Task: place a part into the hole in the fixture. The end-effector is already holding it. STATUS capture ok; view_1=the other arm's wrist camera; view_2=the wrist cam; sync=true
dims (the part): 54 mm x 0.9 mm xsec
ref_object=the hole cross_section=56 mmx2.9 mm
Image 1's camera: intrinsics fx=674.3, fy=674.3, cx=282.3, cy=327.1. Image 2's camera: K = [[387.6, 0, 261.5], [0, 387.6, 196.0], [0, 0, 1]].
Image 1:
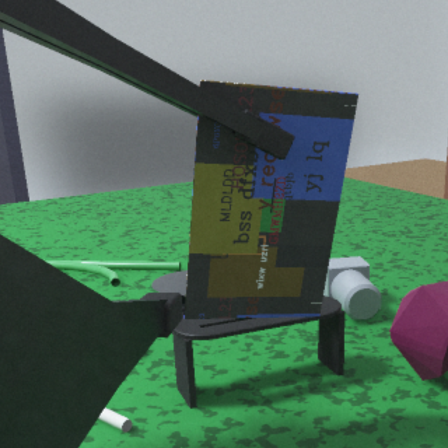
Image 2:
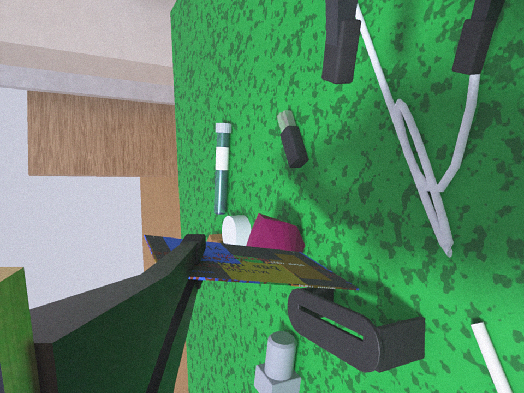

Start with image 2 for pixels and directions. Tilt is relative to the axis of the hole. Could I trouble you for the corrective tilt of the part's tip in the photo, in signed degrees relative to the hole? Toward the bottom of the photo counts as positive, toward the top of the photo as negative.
-11°
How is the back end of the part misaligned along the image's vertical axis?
Tilted up
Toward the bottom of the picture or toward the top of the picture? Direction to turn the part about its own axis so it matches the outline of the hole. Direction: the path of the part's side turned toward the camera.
Up
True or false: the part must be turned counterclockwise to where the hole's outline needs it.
True
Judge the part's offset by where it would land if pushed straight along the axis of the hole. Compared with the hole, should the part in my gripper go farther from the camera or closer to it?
It should go farther from the camera.
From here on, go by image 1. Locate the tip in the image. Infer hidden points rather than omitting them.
[253, 317]
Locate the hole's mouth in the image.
[260, 315]
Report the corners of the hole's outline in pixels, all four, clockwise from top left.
[199, 325], [314, 305], [317, 307], [201, 327]
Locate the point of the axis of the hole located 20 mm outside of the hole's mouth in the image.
[258, 273]
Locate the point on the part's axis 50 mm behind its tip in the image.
[269, 193]
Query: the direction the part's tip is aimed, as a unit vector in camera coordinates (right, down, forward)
[-0.13, 0.87, 0.48]
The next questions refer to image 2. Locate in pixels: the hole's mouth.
[326, 320]
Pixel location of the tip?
[326, 268]
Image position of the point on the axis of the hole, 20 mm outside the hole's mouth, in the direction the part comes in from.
[297, 327]
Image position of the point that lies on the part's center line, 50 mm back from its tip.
[233, 260]
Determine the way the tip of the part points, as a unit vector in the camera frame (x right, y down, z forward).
[0.90, 0.15, 0.41]
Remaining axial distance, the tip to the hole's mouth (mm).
13.9 mm
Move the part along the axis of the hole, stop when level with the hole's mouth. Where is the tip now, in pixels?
[347, 265]
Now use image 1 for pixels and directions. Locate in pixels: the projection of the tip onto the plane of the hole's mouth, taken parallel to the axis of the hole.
[255, 350]
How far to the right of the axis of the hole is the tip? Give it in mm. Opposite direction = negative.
-2.7
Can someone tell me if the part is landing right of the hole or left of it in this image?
It's landing left of it.
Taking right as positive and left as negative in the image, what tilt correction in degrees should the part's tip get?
8°
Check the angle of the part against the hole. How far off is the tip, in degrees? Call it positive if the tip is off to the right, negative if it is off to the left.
-8°
